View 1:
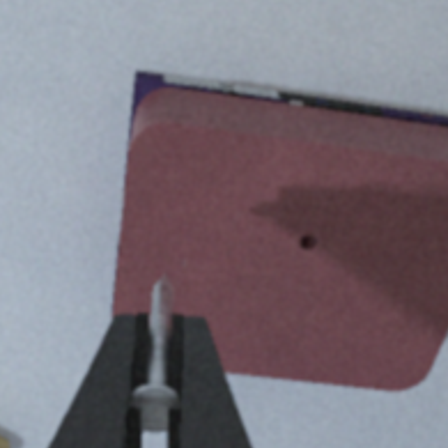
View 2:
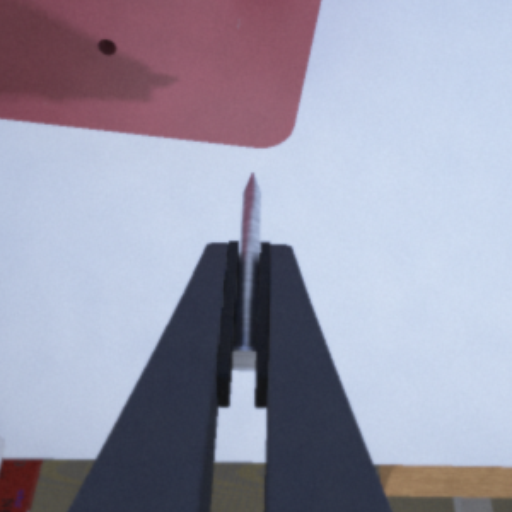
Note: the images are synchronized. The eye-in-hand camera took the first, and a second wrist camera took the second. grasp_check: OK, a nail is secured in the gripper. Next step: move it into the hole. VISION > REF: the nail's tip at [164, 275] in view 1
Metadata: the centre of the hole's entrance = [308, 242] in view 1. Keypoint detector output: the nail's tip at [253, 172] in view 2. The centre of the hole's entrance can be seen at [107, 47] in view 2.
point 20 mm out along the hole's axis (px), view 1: [317, 278]
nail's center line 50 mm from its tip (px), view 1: [155, 403]
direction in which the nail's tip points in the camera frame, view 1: [0.00, -0.50, 0.87]
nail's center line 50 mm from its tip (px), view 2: [245, 352]
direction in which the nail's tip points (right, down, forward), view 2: [0.01, -0.81, 0.59]
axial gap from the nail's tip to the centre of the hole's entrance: 3.75 cm
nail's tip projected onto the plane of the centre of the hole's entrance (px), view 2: [257, 84]
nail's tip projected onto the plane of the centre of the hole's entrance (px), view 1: [168, 205]
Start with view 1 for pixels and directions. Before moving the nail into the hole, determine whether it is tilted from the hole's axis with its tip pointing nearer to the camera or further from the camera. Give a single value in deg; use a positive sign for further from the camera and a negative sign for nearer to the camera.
5
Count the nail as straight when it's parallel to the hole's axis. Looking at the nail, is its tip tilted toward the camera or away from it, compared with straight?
away
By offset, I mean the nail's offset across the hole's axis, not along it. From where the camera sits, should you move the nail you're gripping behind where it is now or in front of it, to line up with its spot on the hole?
Behind
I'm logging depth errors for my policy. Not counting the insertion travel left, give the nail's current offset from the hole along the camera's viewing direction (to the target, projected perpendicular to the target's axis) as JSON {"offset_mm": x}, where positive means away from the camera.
{"offset_mm": -18.4}
